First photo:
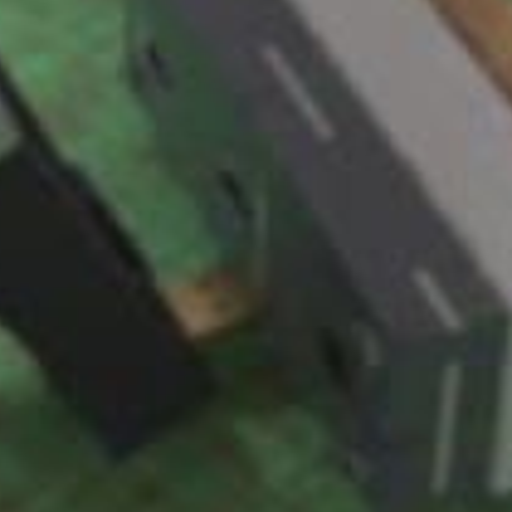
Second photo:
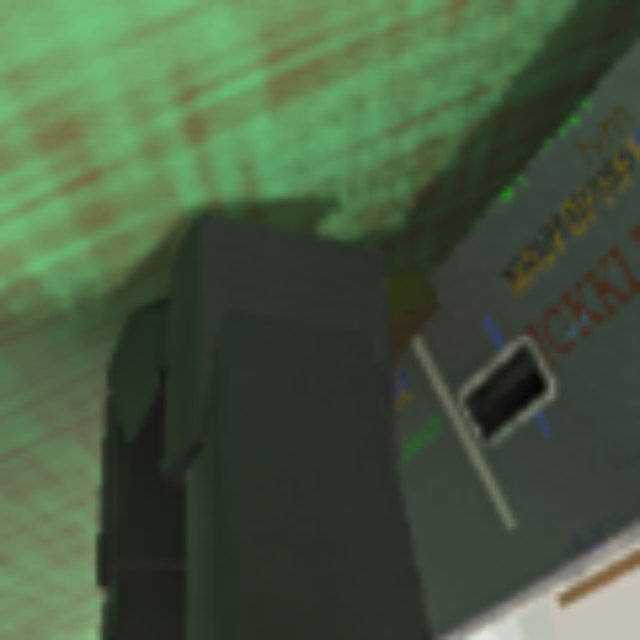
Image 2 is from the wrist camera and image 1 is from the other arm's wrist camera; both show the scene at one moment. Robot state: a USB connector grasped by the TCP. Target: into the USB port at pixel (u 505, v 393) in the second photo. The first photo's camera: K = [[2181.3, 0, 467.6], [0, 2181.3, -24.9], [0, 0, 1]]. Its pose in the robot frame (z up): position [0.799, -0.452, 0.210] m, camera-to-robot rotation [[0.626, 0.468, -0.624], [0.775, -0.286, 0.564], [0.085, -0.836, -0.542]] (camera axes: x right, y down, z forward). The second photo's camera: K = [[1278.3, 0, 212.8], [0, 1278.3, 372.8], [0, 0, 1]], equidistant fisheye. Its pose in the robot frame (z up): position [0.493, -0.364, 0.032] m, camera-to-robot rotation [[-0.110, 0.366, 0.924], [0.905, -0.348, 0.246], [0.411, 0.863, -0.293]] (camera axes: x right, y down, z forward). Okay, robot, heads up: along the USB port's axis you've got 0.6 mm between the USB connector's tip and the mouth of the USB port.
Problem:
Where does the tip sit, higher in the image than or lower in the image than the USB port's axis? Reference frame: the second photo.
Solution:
Higher
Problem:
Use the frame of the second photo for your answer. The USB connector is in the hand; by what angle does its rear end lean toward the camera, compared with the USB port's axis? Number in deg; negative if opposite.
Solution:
-3.9
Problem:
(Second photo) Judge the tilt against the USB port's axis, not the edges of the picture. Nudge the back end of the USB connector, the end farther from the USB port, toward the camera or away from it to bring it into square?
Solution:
Toward the camera
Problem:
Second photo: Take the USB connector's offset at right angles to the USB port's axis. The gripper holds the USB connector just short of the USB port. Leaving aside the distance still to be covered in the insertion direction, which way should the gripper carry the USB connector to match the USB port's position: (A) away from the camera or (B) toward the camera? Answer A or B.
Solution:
B
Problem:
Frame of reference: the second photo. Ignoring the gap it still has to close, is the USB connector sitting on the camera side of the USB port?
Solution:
No
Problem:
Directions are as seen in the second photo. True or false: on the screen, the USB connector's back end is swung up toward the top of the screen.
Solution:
True
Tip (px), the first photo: [249, 295]
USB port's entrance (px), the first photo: [238, 199]
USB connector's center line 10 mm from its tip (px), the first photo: [184, 318]
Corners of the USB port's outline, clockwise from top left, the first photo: [223, 159], [254, 211], [253, 239], [222, 187]
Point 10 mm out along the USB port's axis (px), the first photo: [171, 214]
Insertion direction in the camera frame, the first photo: [0.90, -0.17, 0.41]
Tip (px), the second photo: [409, 318]
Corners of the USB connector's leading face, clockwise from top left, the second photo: [423, 267], [442, 306], [395, 365], [378, 328]
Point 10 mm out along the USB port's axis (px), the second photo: [422, 423]
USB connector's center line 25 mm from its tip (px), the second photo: [179, 368]
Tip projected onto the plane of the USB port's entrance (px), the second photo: [413, 316]
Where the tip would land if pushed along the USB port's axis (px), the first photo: [253, 294]
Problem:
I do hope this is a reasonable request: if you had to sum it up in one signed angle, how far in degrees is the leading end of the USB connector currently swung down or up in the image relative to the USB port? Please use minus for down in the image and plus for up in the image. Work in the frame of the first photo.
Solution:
+5.3°
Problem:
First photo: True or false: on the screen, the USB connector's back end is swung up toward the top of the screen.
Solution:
False
